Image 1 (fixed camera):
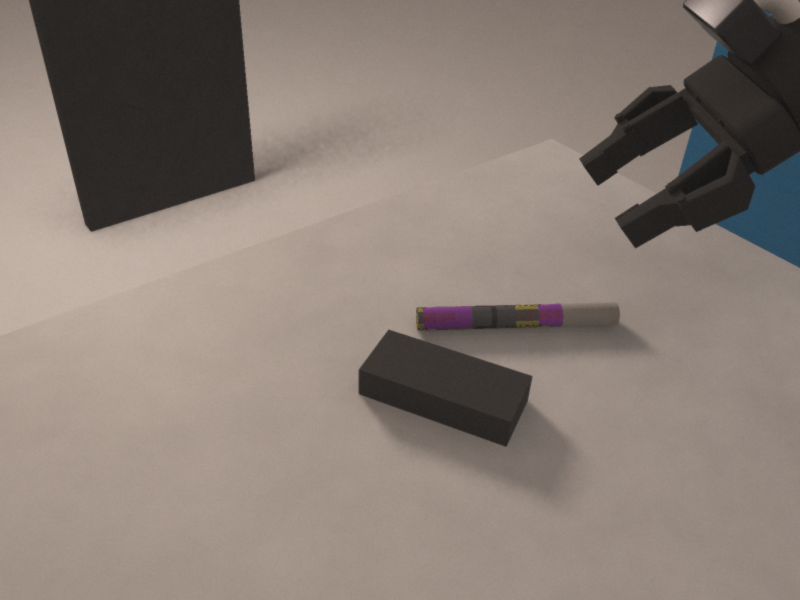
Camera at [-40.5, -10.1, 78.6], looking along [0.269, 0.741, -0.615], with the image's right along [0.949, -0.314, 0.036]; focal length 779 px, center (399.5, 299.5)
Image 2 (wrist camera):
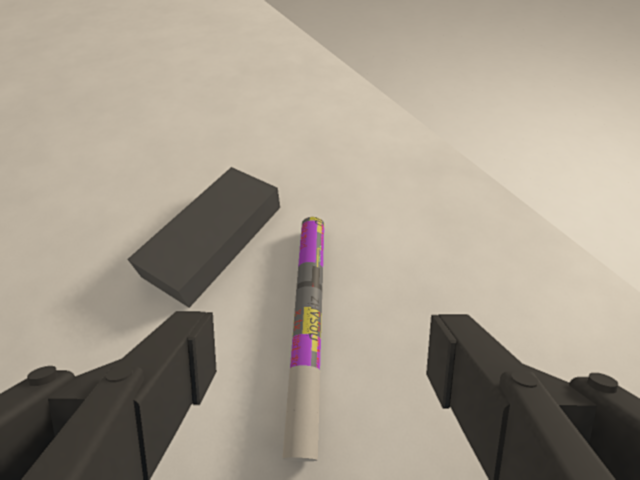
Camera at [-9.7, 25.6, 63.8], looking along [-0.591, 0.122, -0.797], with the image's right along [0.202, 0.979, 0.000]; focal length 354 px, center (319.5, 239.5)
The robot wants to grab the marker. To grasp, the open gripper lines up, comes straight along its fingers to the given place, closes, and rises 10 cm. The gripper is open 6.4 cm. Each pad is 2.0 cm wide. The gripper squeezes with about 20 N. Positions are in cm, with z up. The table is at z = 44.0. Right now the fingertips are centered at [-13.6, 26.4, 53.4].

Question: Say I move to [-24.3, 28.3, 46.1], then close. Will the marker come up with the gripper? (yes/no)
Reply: no

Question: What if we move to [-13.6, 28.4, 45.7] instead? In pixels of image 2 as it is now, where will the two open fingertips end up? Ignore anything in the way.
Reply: [295, 393] and [427, 395]

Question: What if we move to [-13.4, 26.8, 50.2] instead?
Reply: [245, 377] and [417, 379]

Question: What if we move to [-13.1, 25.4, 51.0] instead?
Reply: [200, 388] and [387, 390]

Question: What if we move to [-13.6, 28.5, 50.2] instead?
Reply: [290, 362] and [458, 364]

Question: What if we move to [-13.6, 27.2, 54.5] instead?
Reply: [235, 321] and [464, 324]

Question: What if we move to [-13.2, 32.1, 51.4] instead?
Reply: [388, 343] and [567, 345]
